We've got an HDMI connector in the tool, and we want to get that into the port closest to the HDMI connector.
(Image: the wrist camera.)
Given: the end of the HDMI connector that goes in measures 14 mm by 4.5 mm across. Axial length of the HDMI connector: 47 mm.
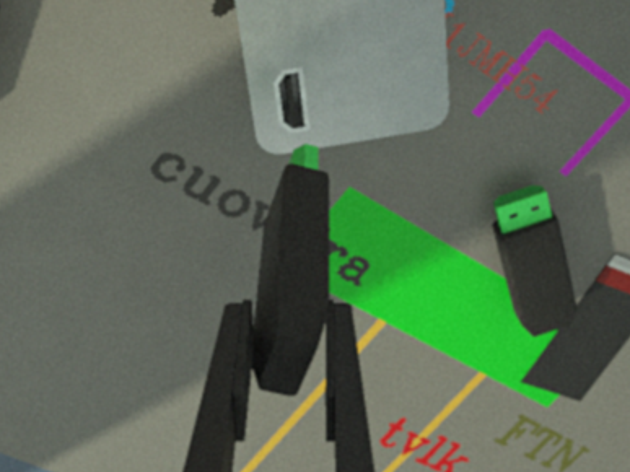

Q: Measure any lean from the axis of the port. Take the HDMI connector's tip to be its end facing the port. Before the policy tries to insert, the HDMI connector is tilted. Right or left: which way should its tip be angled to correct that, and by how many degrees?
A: Left, 9 degrees
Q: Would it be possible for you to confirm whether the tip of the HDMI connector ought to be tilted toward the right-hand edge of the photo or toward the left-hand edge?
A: It ought to be tilted toward the left-hand edge.
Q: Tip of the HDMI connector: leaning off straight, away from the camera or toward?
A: Toward
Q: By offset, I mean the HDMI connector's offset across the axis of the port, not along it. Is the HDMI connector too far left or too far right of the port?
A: left
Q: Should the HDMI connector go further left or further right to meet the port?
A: right
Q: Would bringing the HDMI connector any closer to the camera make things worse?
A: No
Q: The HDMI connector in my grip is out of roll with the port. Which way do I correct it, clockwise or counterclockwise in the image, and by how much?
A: Counterclockwise, by 23°.
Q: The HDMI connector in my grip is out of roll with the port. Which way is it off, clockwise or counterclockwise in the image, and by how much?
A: Clockwise, by 23°.
